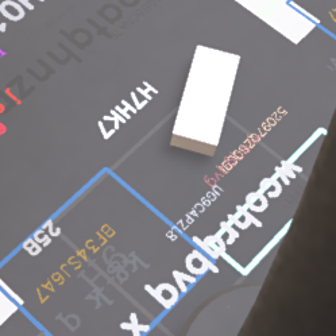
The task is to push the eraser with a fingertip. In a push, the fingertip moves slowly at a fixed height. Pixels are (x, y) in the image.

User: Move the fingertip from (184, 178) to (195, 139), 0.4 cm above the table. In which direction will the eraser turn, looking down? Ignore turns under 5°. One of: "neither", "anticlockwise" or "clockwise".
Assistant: neither
